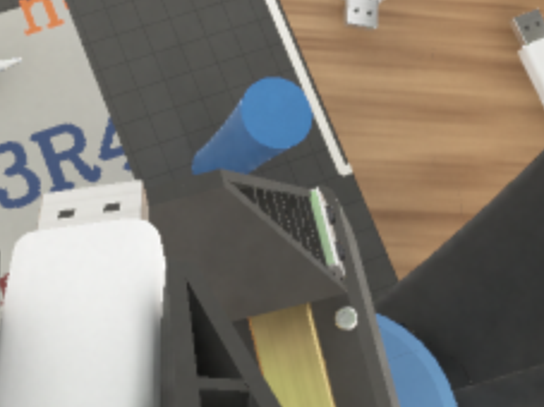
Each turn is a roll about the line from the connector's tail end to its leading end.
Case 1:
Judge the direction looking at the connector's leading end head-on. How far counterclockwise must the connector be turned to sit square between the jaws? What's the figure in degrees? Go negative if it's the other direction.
14

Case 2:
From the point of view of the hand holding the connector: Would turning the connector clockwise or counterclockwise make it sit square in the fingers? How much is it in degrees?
14° clockwise

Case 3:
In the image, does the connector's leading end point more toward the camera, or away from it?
Away
